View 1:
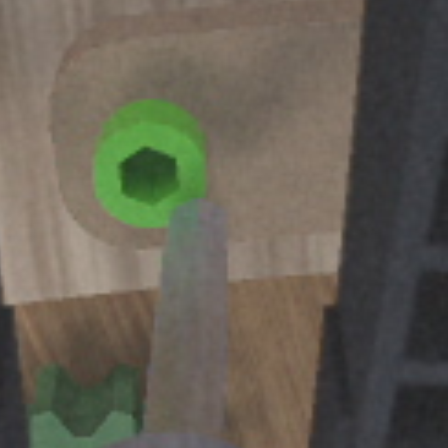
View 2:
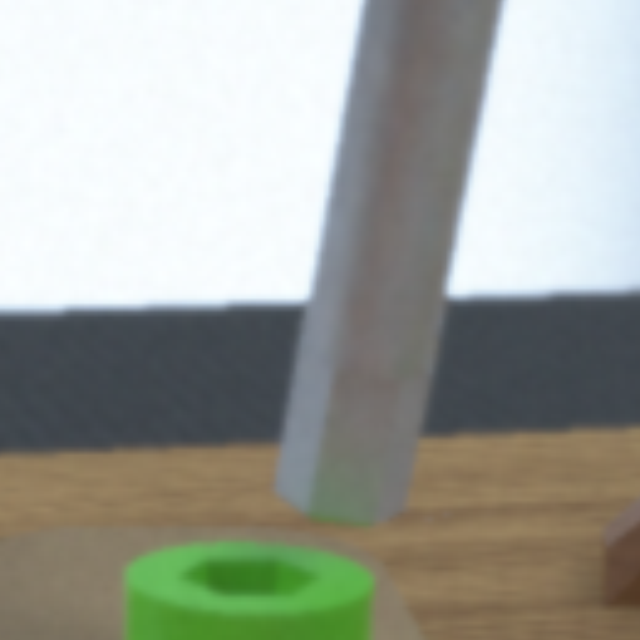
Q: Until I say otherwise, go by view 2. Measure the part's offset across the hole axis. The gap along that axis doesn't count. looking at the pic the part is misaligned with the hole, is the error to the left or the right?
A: to the right
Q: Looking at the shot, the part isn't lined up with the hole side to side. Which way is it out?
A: Right
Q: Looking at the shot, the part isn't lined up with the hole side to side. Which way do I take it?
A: Left
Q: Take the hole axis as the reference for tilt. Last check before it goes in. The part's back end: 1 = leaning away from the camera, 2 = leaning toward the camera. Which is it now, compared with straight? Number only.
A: 2
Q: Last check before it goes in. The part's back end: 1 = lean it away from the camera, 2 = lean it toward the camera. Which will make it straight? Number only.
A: 1
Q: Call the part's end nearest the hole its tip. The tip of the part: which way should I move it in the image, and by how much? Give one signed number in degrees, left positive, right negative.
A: -7.8°
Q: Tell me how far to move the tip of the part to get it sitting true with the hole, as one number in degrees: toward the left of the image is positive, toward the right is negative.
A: -7.8°
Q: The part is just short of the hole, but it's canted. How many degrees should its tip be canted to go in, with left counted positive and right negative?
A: -7.8°
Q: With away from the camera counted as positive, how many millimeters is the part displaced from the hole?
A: 7 mm
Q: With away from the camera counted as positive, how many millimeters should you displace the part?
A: -7 mm
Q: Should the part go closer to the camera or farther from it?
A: Closer
